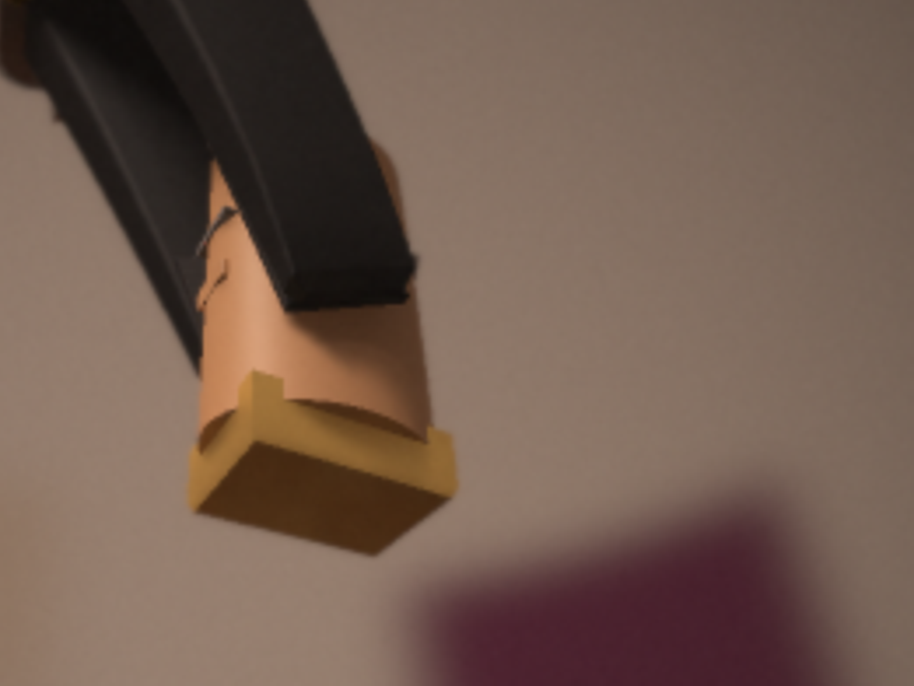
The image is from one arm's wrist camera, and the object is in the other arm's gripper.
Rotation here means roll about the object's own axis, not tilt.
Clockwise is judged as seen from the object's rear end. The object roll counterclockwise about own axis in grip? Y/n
Yes
